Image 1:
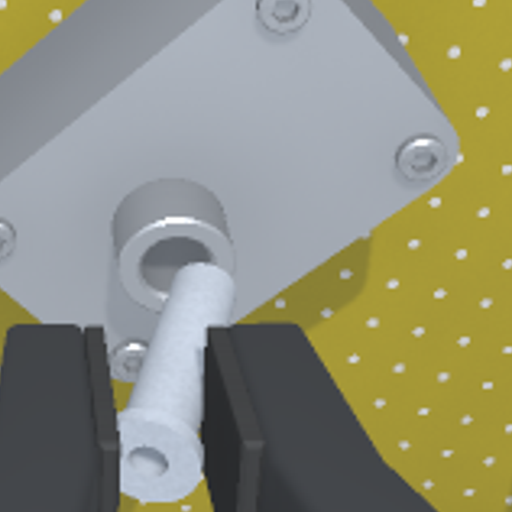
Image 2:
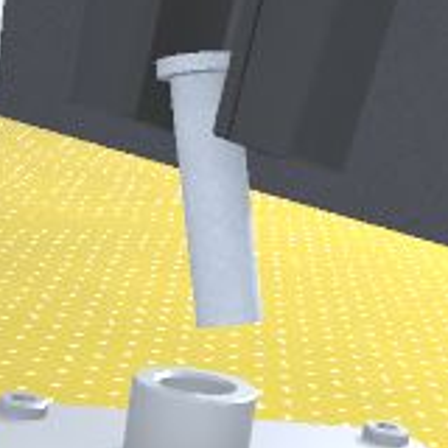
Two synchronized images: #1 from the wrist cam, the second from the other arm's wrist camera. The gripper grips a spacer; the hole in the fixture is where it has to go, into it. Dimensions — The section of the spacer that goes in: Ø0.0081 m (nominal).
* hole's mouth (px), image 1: (176, 268)
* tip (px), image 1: (203, 290)
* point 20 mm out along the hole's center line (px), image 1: (196, 369)
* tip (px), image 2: (230, 324)
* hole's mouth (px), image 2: (195, 382)
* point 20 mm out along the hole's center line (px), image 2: (218, 222)
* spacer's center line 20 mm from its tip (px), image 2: (212, 160)
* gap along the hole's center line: 8 mm
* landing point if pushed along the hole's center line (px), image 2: (221, 384)
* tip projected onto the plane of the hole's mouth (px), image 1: (196, 254)
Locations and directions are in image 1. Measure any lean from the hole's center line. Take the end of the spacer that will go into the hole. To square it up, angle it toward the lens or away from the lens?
Toward the lens
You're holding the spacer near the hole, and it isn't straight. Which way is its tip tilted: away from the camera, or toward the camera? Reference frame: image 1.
away
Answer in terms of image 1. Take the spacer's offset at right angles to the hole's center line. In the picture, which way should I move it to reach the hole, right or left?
left
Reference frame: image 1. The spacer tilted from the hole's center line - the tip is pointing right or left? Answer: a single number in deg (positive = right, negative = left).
17
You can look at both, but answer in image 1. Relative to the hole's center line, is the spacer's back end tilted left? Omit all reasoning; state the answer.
yes
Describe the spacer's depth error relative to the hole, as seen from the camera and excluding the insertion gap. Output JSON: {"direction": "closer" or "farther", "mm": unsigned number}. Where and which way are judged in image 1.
{"direction": "closer", "mm": 2}
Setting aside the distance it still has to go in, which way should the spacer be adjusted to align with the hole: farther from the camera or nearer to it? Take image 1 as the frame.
Farther
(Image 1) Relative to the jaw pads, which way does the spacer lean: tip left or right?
right
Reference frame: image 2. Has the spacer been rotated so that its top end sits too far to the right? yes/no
no
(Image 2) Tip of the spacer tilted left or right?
Right
